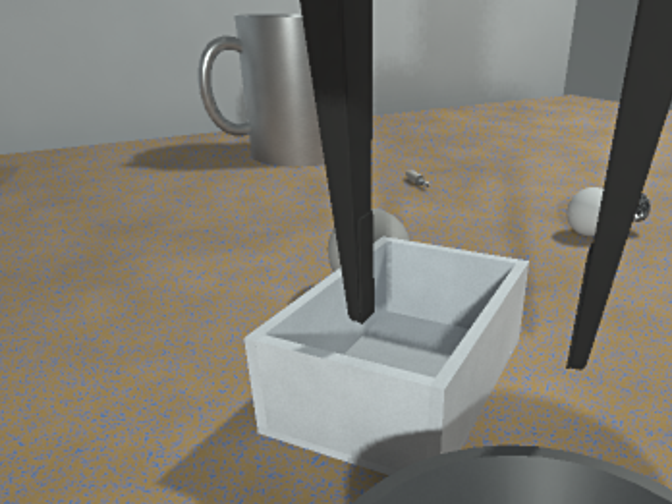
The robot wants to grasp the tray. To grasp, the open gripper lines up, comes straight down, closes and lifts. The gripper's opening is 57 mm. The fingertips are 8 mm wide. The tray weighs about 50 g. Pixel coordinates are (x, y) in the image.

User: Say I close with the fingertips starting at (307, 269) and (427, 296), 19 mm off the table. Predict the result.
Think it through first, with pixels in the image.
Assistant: Way in: clear.
The fingers overlap it by 16 mm from their tips.
Width at the pads: 3 mm
Once gripped, the pads press on it head-on.
Weight: about 50 g
Center of mass: (405, 349), 44 mm horizontally from the middle of where it's gripped
The pads can hold that.
Answer: It's held firmly, and lifts cleanly.
